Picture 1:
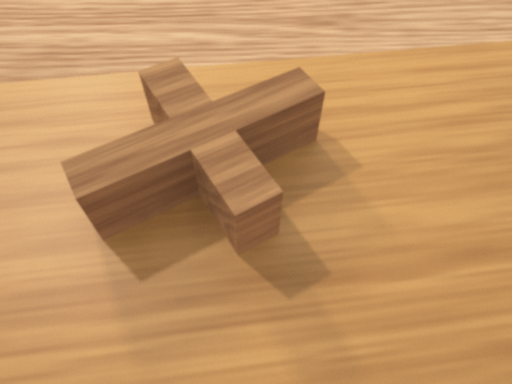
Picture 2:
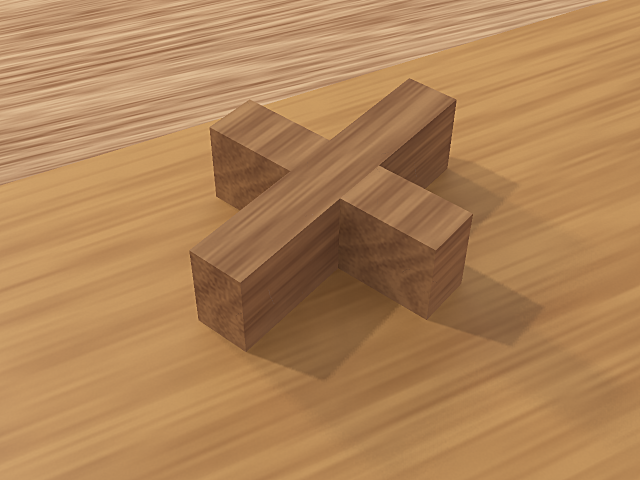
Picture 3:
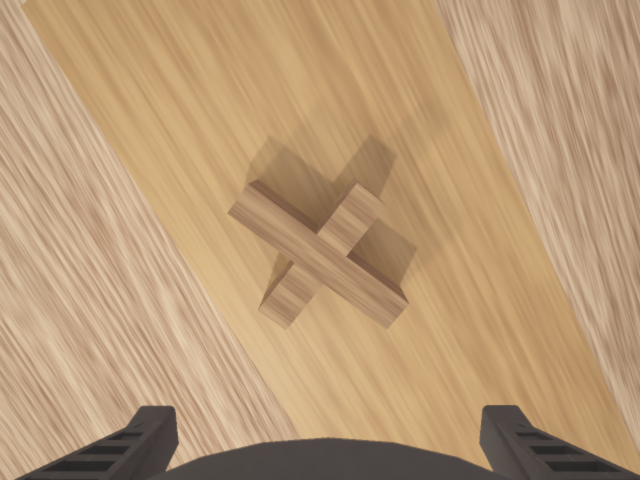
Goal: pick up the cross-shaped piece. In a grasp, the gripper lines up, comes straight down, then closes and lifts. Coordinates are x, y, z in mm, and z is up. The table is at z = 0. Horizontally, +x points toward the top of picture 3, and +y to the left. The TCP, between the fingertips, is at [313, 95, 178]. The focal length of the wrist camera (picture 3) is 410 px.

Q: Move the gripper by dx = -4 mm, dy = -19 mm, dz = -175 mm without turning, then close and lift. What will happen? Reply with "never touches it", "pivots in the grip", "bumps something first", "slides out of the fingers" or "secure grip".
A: bumps something first

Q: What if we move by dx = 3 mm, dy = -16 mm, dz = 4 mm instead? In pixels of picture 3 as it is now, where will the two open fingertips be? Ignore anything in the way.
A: [241, 425] and [559, 425]

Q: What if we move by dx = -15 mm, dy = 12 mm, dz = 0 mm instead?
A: [135, 478] and [425, 479]

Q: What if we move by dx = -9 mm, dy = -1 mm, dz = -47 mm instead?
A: [230, 358] and [432, 358]

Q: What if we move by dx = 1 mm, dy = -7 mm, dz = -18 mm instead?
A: [223, 378] and [479, 377]

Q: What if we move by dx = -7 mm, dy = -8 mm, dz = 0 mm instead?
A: [214, 450] and [512, 450]

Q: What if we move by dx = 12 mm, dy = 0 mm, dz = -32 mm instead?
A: [211, 322] and [444, 321]
